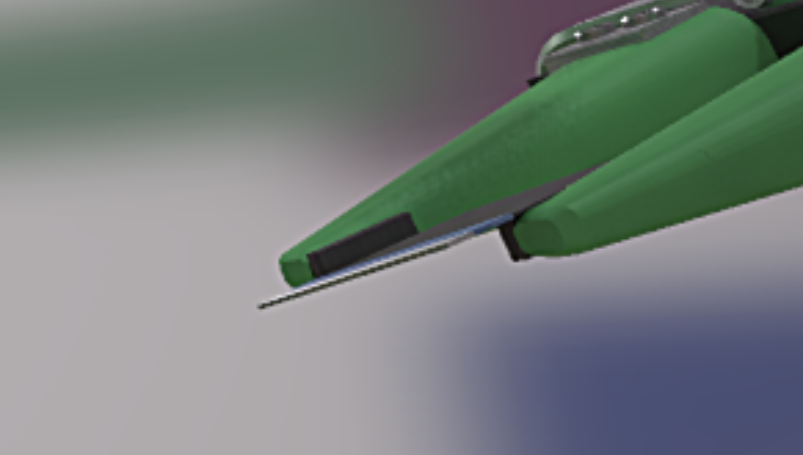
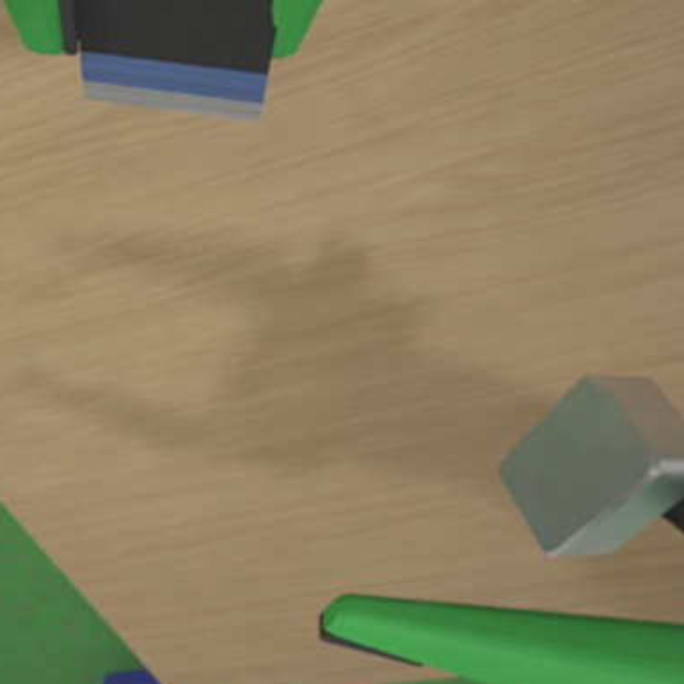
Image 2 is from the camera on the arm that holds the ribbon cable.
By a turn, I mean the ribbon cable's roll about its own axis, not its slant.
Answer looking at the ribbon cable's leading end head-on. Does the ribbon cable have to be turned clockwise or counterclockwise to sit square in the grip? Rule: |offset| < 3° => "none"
clockwise
